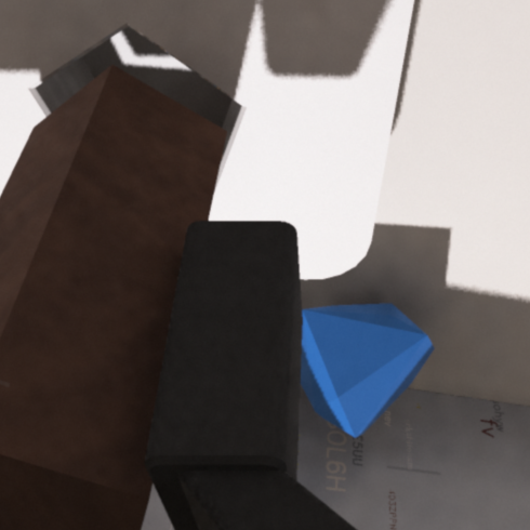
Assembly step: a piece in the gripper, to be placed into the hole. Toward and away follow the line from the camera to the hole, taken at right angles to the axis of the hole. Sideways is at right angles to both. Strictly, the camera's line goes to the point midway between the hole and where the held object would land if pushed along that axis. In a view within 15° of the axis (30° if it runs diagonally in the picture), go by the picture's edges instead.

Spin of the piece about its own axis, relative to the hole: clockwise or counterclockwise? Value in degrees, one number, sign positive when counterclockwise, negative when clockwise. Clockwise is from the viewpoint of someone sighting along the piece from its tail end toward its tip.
+5
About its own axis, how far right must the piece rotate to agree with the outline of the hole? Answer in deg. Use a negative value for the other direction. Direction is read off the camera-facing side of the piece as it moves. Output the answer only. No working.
+5
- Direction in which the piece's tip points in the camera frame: [0.04, -0.79, 0.61]
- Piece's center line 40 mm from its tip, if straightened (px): [53, 441]
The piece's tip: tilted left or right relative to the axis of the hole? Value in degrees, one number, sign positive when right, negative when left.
+1
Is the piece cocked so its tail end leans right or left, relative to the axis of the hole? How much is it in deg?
Left, 1°
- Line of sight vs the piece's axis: 41°
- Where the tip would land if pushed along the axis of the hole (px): [142, 137]
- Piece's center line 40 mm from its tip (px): [43, 440]
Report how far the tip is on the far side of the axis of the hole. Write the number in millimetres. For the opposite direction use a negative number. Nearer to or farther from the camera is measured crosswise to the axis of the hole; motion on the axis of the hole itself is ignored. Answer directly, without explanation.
+1.5
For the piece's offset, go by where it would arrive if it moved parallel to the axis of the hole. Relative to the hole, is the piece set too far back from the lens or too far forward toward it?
Too far back from the lens, 1.5 mm.
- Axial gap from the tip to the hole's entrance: 3.5 mm
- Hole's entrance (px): [142, 127]
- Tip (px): [137, 155]
